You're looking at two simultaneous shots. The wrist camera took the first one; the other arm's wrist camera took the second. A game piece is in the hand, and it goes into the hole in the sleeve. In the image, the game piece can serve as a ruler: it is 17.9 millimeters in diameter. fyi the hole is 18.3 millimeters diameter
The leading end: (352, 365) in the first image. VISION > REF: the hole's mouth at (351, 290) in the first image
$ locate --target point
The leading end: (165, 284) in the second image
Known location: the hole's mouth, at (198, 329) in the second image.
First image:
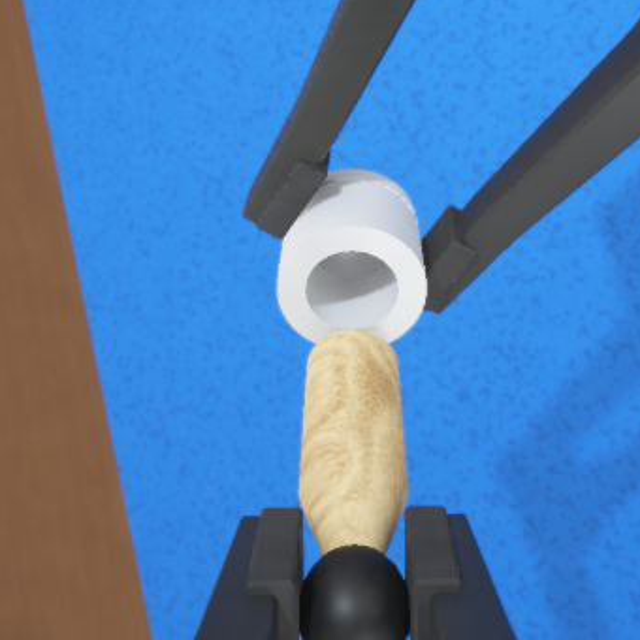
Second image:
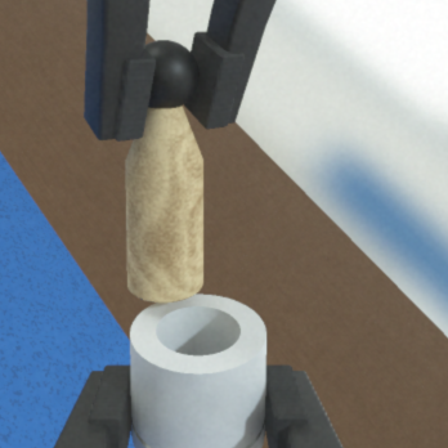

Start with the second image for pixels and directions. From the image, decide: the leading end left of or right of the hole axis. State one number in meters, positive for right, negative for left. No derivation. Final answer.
-0.0073
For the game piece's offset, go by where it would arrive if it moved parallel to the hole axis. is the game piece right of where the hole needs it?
no
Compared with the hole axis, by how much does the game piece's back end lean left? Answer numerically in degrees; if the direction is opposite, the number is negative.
0
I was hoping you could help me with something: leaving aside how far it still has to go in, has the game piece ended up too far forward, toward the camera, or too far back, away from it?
back
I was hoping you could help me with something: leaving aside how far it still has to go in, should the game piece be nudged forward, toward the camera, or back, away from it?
forward
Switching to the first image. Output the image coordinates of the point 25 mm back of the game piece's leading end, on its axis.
(353, 467)
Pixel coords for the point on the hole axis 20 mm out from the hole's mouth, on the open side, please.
(352, 361)
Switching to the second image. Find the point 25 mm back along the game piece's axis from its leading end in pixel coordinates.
(164, 181)
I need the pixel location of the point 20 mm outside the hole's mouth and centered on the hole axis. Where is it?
(198, 240)
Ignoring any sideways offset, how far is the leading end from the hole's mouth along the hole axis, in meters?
0.0035 m
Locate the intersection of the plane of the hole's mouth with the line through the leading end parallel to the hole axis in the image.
(165, 298)
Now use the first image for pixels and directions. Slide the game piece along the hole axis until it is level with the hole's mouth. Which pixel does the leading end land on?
(352, 353)
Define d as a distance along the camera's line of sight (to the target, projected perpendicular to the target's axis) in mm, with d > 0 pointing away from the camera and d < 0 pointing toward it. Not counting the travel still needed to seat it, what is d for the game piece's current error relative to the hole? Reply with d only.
15.0
